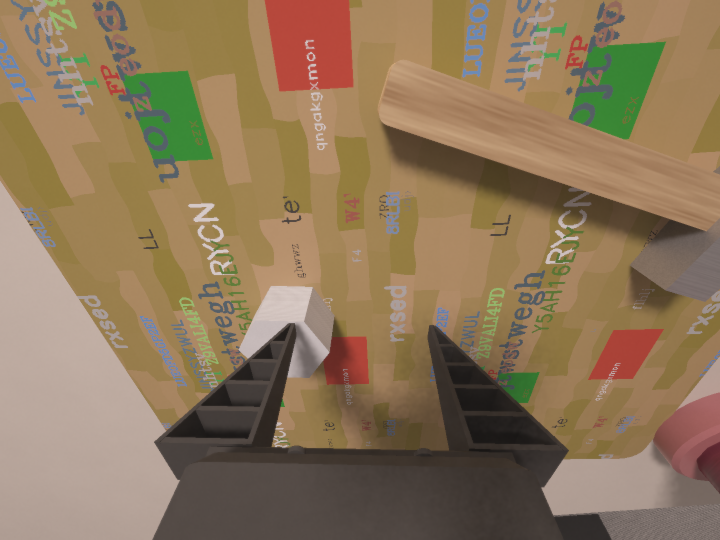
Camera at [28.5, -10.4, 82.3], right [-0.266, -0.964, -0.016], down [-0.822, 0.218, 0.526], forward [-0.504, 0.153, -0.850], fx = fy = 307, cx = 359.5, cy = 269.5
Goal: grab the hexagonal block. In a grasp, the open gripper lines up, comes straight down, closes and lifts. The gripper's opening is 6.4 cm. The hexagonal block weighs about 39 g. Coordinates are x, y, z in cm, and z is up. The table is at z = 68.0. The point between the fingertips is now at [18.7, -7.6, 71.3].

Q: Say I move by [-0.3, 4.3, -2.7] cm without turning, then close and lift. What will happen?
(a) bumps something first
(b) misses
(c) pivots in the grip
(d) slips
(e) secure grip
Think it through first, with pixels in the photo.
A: Open fingertips: [237, 315] and [347, 317]
Their height above the table: 0.6 cm
Way in: clear.
The fingers overlap it by 2.4 cm from their tips.
Width at the pads: 4.7 cm
Once gripped, the pads press on it head-on.
Weight: about 39 g
Center of mass: [289, 331], 0.3 cm horizontally from the middle of where it's gripped
The pads can hold that.
Answer: e

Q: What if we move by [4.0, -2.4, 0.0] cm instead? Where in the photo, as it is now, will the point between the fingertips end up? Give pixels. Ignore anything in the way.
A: [393, 248]

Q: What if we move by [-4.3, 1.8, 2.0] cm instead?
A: [349, 425]

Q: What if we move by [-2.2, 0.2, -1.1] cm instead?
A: [369, 346]

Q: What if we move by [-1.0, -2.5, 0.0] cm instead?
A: [416, 335]

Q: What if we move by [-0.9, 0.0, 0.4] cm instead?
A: [366, 349]
